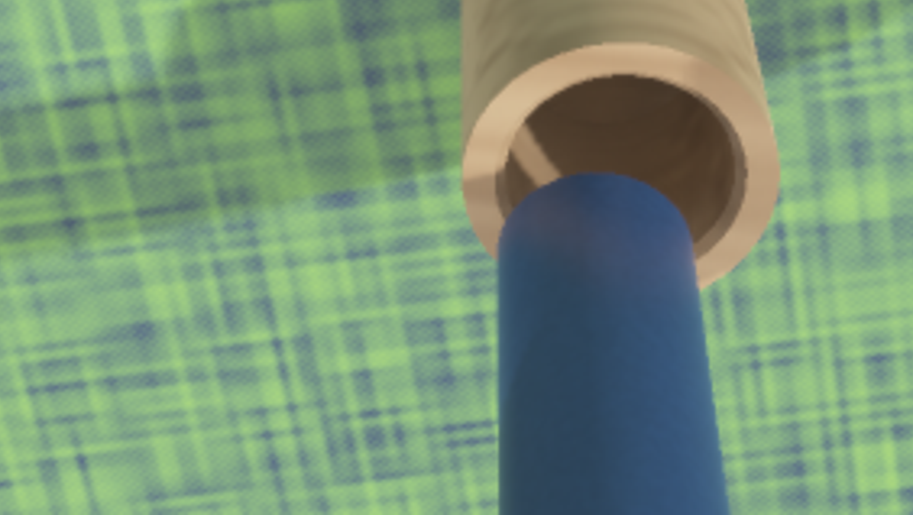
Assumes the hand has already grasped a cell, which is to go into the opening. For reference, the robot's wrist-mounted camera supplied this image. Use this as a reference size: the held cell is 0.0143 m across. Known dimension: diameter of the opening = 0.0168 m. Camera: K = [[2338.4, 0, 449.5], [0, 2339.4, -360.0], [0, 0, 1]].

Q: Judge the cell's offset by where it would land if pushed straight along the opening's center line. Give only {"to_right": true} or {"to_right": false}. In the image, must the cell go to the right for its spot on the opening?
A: {"to_right": true}
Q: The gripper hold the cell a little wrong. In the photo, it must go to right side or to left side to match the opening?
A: Right side
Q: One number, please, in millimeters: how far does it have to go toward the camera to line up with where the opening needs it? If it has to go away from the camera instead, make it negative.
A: +5 mm
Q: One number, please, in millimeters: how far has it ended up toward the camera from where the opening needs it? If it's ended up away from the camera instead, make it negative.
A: -5 mm
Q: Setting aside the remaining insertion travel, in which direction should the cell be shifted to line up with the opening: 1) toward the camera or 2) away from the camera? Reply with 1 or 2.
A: 1
